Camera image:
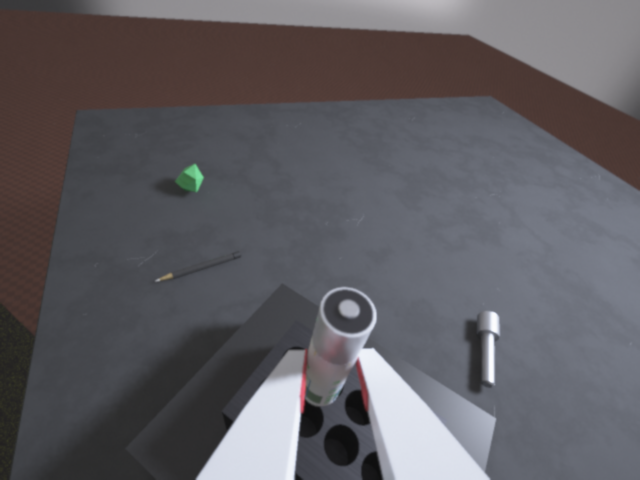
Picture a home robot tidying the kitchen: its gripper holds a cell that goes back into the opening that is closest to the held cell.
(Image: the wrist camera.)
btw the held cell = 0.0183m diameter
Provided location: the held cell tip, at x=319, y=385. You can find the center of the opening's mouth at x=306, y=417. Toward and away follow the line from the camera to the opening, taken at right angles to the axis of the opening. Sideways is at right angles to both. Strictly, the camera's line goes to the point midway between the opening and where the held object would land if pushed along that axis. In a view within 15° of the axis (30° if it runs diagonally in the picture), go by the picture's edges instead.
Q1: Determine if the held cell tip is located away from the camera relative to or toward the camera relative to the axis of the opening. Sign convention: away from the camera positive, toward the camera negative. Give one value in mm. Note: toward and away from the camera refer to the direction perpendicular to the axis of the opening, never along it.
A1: 1
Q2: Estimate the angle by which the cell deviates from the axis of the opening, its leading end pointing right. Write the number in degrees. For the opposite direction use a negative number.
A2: 0
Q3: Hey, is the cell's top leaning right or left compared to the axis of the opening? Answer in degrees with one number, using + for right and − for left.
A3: 0
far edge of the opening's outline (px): x=312, y=400
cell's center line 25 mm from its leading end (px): x=328, y=362
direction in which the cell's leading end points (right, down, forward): [-0.14, 0.69, 0.71]
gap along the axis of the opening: 50 mm
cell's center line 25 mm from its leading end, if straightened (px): x=328, y=362
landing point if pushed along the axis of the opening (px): x=308, y=417
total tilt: 0°
